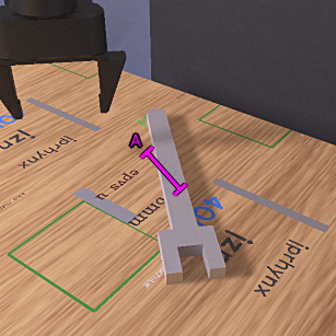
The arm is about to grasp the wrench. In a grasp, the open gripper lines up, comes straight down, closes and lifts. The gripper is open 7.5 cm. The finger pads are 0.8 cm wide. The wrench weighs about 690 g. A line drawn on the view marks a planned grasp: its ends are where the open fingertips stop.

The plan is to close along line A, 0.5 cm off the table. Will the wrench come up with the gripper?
No
